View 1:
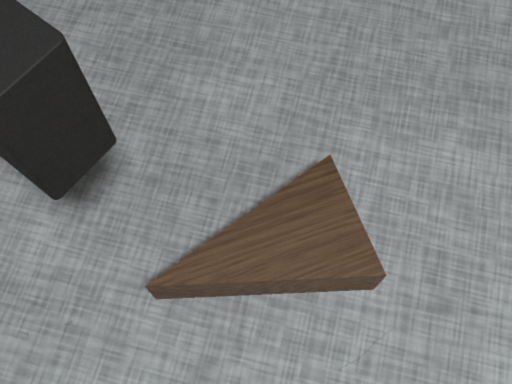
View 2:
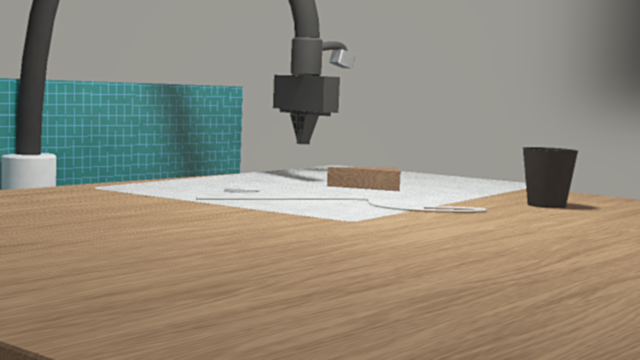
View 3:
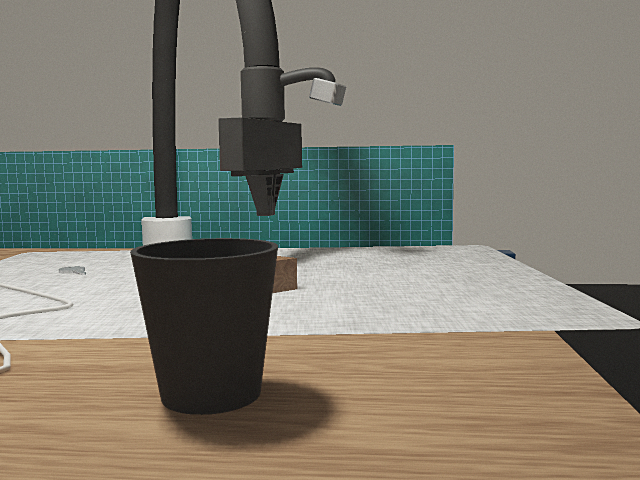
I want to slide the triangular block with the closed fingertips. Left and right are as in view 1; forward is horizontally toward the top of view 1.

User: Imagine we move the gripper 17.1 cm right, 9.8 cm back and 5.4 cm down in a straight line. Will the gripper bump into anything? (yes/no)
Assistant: yes
